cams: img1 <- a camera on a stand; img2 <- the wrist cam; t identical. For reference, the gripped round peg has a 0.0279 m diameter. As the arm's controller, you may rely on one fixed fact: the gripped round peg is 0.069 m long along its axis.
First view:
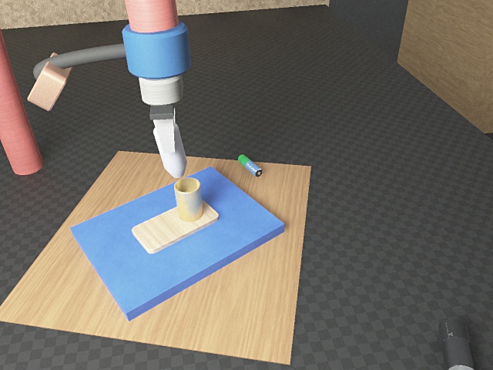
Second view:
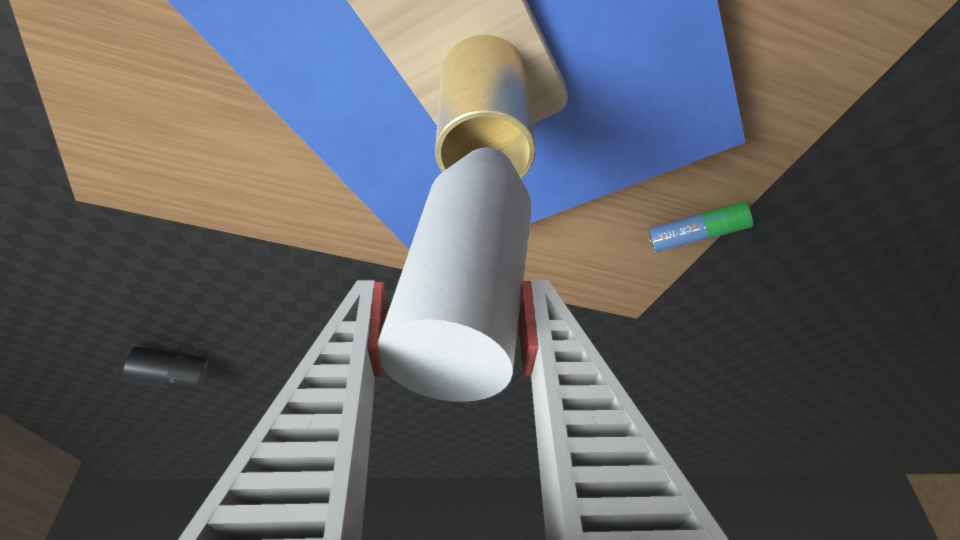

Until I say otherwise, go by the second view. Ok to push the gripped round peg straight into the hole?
Not yet. Swing the gripped round peg's rear end 8° to the right and 5° further from the camera, pivoting on its leading end. Move the gripped round peg 0.8 mm to the left and 8.7 mm further from the camera. Then slide it straight in.
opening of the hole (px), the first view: (187, 185)
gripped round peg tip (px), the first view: (178, 173)
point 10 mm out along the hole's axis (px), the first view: (186, 178)
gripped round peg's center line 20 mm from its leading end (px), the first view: (175, 161)
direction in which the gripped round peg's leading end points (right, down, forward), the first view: [0.09, 0.69, 0.72]
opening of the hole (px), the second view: (485, 154)
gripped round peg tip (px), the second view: (488, 170)
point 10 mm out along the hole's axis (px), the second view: (485, 174)
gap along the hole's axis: 18.2 mm
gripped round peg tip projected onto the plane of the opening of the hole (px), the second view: (487, 132)
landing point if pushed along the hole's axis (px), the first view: (180, 185)
